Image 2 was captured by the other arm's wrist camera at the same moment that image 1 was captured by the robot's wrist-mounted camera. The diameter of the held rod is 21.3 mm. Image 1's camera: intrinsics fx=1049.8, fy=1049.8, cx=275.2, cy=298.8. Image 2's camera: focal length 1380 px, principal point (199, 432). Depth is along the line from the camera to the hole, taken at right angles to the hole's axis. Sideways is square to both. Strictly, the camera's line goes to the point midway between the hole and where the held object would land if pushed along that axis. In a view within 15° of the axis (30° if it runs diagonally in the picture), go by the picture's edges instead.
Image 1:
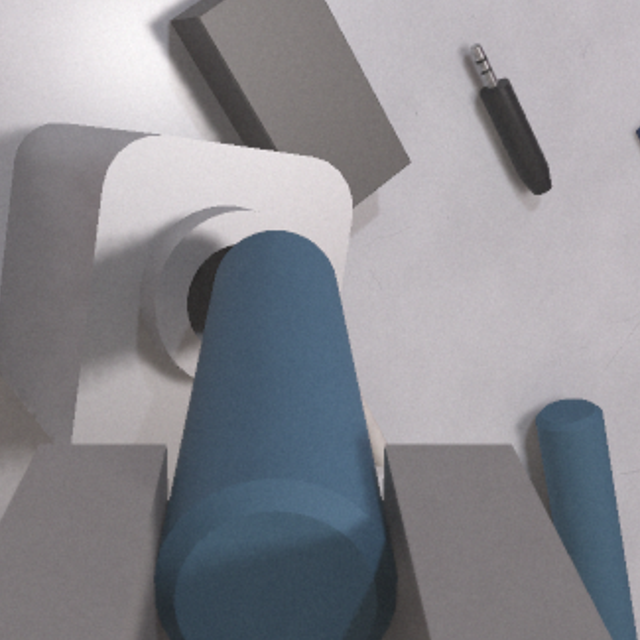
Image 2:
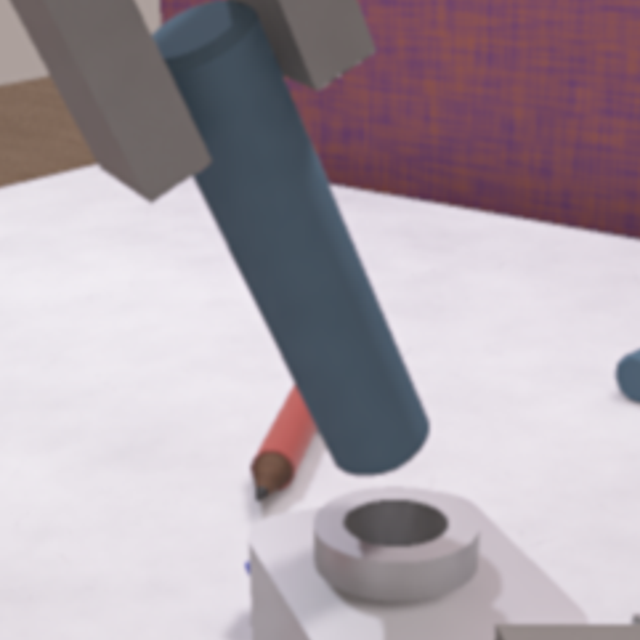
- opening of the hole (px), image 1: (241, 300)
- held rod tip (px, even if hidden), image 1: (275, 287)
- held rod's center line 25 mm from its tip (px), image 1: (275, 333)
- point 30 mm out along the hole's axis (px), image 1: (314, 333)
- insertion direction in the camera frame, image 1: [-0.43, -0.18, 0.89]
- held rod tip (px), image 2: (383, 445)
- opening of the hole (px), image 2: (395, 522)
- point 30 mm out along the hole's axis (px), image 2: (396, 386)
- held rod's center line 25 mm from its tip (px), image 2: (341, 355)
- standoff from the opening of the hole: 15.2 mm
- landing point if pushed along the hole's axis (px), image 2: (382, 512)
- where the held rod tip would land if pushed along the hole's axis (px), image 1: (240, 273)

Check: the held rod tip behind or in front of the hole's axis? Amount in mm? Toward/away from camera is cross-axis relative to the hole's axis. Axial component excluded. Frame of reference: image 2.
behind, 4.4 mm

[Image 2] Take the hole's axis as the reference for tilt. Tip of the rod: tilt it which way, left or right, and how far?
19° to the left

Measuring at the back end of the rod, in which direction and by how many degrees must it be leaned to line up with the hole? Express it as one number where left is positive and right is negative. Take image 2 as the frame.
-19°

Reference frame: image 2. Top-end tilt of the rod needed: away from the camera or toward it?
The top end needs tilting 18° away from the camera.

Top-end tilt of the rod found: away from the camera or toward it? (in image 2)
The top end is tilted 18° toward the camera.
